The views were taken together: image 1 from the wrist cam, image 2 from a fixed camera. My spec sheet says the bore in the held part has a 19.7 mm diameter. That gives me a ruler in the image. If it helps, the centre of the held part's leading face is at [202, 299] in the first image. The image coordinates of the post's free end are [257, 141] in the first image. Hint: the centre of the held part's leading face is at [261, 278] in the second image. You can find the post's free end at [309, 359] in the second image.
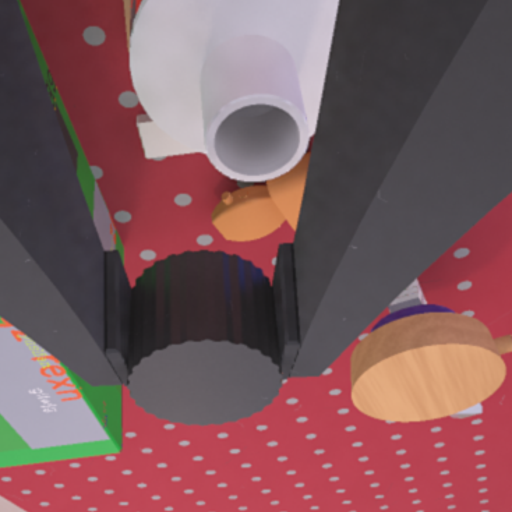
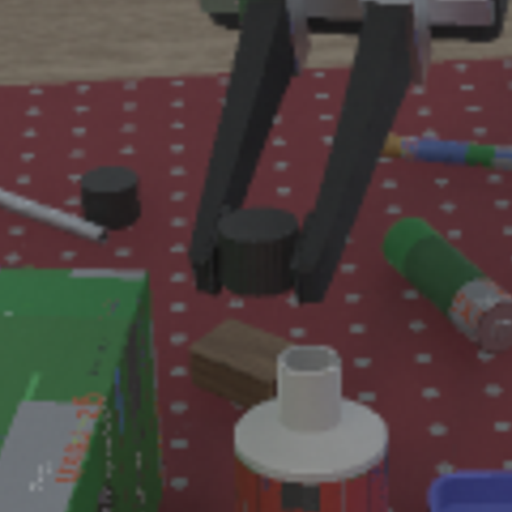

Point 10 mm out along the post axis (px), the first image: [262, 178]
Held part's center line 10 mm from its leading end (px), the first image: [204, 348]
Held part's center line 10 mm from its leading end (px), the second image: [259, 247]
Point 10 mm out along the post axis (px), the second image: [308, 328]
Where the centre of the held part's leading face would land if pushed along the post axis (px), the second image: [263, 368]
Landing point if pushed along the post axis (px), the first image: [195, 184]
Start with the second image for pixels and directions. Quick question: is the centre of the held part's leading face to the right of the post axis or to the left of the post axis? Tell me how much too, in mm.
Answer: 13.4 mm left
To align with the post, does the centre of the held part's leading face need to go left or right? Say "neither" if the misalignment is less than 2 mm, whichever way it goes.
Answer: Right
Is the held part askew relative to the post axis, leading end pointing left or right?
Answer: Right
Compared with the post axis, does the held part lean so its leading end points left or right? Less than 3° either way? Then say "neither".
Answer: neither
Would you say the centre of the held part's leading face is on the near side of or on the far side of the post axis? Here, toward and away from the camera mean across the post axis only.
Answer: Near side
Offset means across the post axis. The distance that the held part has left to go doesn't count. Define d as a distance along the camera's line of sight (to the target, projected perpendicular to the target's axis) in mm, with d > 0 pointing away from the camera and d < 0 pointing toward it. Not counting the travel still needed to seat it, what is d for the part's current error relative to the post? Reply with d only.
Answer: -5.5
